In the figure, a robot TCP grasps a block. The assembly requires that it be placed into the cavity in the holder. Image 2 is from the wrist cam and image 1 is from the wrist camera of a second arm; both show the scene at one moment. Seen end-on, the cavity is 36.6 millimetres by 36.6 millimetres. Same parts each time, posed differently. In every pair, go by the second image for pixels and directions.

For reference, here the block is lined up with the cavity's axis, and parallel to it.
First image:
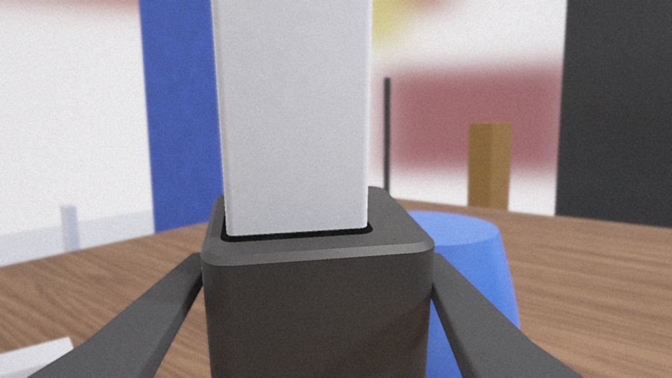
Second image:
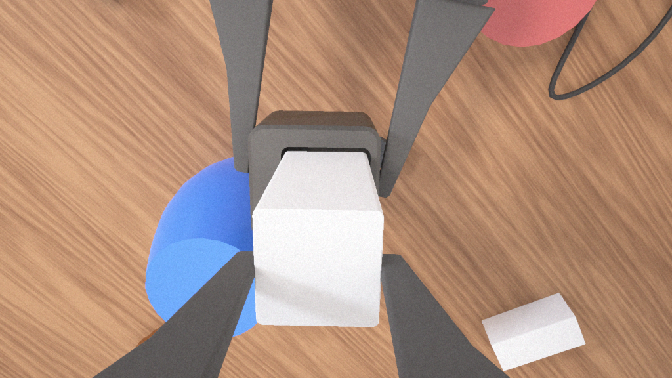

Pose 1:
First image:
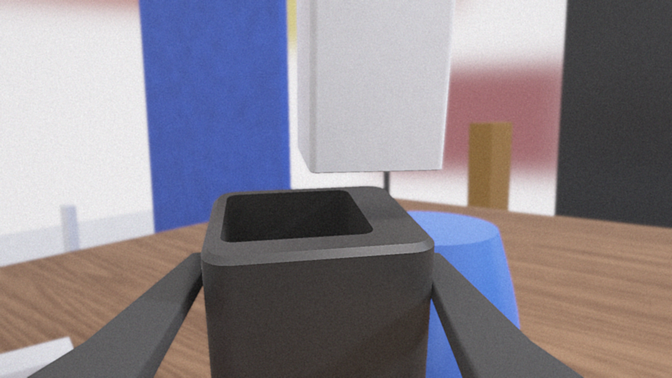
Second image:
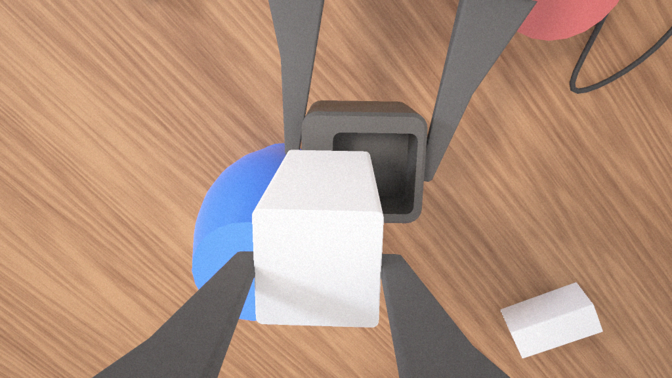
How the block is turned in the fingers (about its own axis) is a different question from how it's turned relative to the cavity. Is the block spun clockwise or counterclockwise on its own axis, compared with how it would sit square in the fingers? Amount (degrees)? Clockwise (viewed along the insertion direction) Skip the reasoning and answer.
0°

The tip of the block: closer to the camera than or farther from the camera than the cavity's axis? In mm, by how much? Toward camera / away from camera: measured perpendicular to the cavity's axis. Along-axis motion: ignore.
1.2 mm farther

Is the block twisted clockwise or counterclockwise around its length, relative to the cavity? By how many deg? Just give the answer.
0°

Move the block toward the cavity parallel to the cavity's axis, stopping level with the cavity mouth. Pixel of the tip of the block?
[328, 181]

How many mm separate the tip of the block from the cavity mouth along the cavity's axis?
13.5 mm

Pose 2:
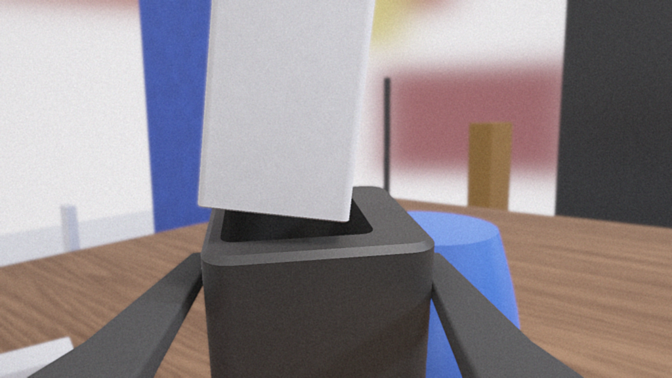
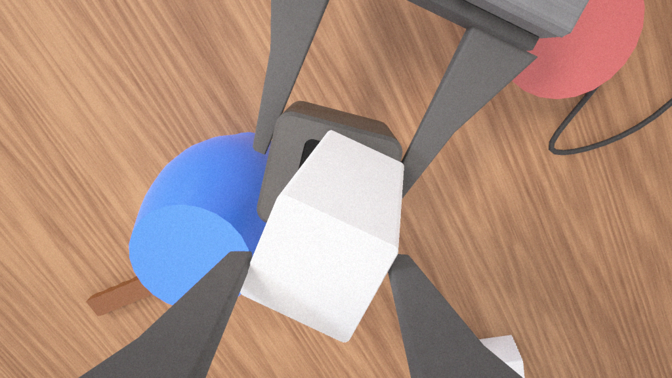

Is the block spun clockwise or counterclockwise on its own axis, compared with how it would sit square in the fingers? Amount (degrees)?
22° clockwise

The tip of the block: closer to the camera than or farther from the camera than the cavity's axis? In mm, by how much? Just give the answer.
4.4 mm closer

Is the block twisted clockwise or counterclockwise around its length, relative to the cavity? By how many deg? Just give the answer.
9° clockwise

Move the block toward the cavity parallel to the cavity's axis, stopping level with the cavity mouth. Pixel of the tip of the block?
[349, 178]

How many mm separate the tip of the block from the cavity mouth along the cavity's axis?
5.3 mm

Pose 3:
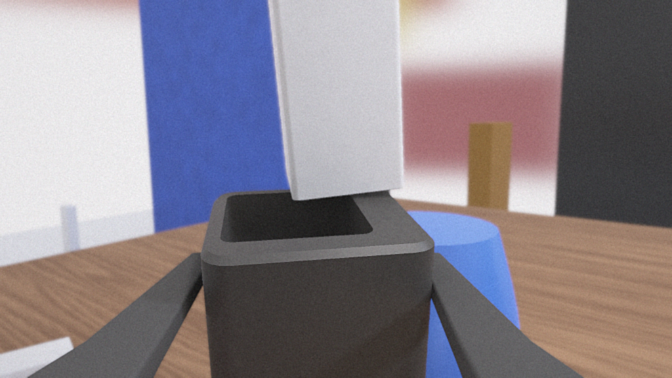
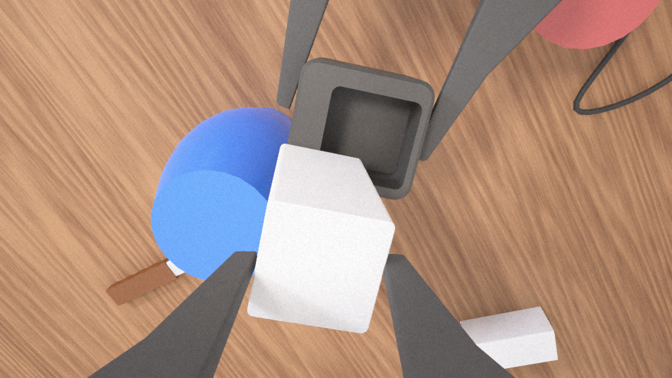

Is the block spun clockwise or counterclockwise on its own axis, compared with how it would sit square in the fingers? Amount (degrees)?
12° clockwise

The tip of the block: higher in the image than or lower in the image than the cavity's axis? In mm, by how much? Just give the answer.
20.9 mm lower

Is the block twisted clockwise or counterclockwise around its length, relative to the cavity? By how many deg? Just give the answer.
1° clockwise

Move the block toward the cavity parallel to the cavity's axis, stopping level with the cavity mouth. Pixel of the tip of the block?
[313, 188]

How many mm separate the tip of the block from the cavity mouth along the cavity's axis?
1.5 mm

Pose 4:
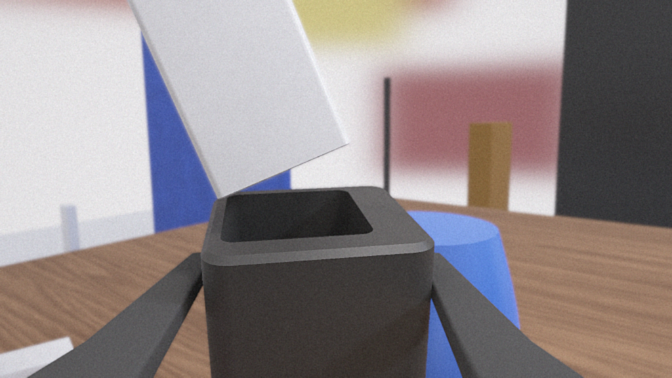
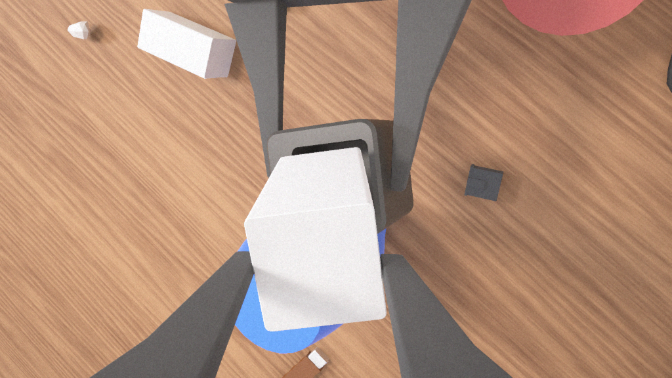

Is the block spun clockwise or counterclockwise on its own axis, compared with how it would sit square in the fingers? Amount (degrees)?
9° counterclockwise

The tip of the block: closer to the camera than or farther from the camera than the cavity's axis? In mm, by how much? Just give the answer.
1.5 mm closer

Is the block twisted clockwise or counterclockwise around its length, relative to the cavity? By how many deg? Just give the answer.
1° clockwise

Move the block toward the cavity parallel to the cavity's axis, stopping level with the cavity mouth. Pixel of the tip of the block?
[336, 187]

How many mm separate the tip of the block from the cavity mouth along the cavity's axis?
11.9 mm
